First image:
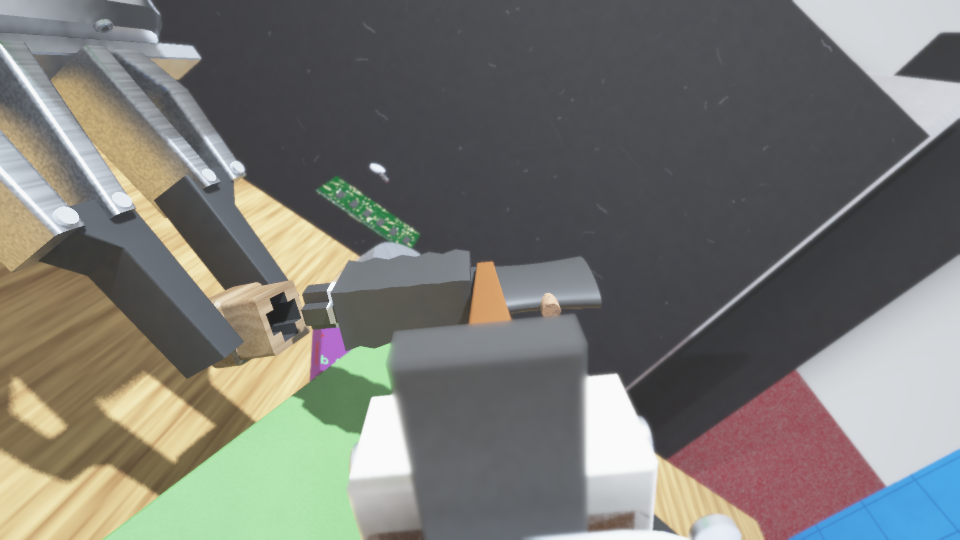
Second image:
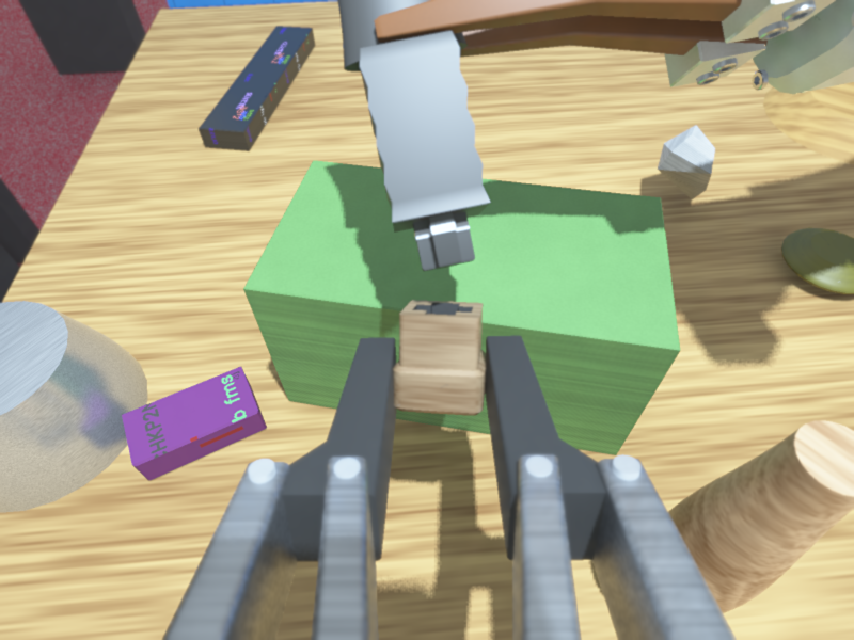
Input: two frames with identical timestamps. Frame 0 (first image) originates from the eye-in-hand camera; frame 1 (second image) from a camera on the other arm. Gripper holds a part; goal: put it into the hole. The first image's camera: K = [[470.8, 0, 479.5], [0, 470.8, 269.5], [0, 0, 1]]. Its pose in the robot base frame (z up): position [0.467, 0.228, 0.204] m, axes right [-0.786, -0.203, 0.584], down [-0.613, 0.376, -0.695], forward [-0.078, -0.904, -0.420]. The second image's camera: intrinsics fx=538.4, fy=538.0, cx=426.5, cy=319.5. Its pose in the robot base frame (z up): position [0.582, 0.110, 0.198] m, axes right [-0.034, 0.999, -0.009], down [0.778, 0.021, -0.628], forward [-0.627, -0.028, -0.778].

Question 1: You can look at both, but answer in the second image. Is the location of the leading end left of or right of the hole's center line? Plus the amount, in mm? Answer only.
1 mm right
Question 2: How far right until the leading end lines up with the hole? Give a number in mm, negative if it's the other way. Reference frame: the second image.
-1
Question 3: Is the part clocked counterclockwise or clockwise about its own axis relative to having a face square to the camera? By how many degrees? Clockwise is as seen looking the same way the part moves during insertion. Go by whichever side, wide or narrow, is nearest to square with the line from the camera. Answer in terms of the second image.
5° counterclockwise
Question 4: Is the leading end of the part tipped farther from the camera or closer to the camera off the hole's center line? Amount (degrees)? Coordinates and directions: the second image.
9° closer
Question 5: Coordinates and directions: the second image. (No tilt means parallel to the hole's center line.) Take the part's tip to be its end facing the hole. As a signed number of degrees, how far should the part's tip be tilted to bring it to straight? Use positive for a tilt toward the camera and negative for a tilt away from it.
-9°
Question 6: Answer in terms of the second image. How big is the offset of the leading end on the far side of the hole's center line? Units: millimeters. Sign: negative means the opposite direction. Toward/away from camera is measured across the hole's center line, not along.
-2
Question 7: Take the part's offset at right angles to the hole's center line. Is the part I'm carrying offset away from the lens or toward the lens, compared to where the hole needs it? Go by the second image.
It's offset toward the lens.
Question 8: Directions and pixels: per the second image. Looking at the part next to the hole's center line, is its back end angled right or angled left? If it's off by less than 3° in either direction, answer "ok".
Left
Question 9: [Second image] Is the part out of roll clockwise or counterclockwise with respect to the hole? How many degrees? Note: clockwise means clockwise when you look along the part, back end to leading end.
11° counterclockwise
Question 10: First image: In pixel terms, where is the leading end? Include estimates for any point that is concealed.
(309, 307)
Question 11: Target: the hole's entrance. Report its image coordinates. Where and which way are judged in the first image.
(284, 316)
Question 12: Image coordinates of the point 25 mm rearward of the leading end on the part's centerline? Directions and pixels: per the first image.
(390, 299)
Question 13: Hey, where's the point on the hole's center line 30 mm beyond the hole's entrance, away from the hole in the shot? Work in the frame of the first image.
(367, 302)
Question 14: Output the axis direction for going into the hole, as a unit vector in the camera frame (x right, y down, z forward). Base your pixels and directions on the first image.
[-0.94, 0.17, 0.28]
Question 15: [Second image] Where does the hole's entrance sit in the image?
(443, 308)
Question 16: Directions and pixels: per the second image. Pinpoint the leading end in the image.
(448, 266)
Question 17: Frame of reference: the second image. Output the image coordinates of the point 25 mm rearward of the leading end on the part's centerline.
(427, 163)
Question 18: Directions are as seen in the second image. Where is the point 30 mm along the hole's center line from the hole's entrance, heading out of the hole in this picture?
(445, 185)
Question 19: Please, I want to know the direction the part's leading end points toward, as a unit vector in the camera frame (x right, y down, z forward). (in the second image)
[0.20, 0.98, 0.05]
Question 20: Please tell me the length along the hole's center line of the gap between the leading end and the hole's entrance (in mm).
11
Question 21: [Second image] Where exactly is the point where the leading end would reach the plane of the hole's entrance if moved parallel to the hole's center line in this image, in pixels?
(447, 310)
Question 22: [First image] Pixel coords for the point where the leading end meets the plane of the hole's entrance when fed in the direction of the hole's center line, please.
(280, 312)
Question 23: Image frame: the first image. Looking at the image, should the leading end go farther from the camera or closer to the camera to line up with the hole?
Farther
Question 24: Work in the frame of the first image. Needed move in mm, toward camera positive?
-2 mm
